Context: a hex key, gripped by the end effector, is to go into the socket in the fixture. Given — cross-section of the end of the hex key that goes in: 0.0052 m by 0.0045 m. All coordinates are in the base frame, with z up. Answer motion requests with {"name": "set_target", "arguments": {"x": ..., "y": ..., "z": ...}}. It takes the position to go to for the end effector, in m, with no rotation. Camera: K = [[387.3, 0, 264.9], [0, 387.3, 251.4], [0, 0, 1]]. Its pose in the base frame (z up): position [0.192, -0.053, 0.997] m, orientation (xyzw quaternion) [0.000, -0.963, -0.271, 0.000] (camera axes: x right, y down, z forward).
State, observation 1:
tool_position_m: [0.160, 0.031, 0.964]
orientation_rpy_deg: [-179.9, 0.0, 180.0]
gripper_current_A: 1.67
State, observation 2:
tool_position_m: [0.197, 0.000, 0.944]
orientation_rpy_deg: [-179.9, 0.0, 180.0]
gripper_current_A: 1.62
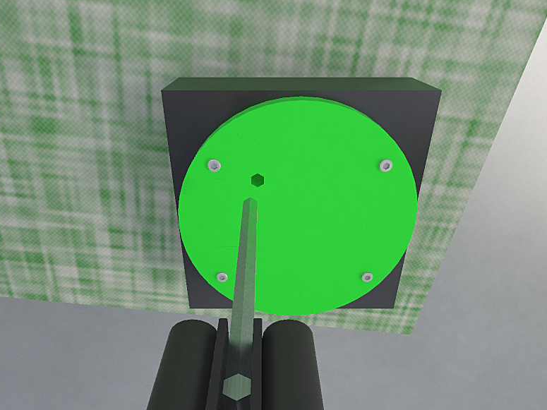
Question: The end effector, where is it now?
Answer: [0.197, 0.000, 0.944]
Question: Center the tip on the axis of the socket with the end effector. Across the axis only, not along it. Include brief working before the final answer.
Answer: Now at [0.197, 0.000, 0.944]
Move by [-0.002, 0.003, 0.000]
x: 0.197 - 0.002 = 0.195
y: 0.000 + 0.003 = 0.003
z: 0.944 + 0.000 = 0.944
Answer: {"name": "set_target", "arguments": {"x": 0.195, "y": 0.003, "z": 0.944}}
